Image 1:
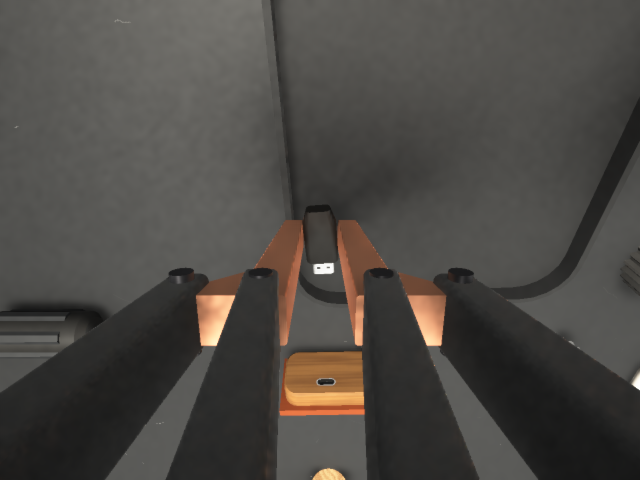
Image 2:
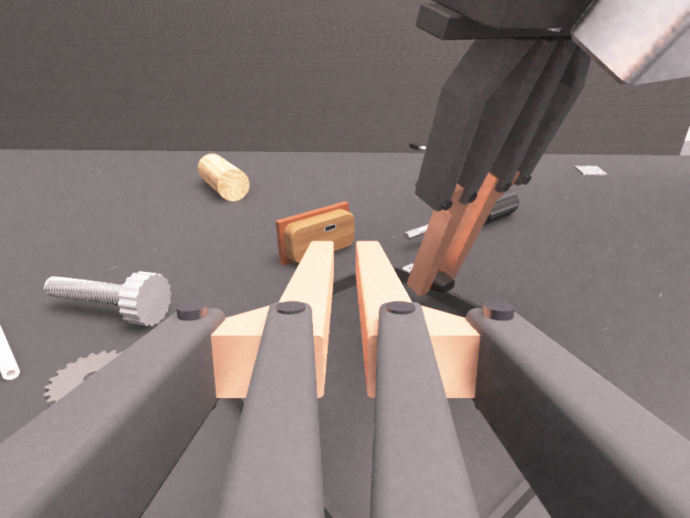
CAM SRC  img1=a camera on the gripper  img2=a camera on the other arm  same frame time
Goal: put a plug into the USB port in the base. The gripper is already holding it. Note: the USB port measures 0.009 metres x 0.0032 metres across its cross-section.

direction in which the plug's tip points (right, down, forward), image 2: [-0.65, -0.34, 0.68]
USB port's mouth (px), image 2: (330, 227)
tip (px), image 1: (324, 272)
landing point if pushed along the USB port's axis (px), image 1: (327, 382)
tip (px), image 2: (407, 267)
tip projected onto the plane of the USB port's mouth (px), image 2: (329, 227)
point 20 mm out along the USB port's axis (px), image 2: (348, 236)
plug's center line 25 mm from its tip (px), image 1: (318, 218)
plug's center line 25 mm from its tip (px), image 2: (443, 283)
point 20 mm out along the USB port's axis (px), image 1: (325, 358)
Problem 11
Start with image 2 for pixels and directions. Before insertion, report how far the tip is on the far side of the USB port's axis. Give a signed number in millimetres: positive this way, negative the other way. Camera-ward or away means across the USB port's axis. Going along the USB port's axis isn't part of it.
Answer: -0.8
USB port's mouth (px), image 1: (325, 381)
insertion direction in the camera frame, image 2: [-0.61, -0.36, 0.71]
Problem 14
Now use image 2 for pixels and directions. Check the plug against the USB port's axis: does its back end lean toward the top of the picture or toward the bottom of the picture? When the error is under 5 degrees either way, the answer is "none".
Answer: none
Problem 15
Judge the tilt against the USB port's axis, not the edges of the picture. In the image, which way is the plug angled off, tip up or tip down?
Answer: Tip down
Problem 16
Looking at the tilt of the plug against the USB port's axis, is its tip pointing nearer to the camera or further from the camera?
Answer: nearer
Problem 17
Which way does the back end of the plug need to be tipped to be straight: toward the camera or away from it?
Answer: The back end needs to be tipped toward the camera.
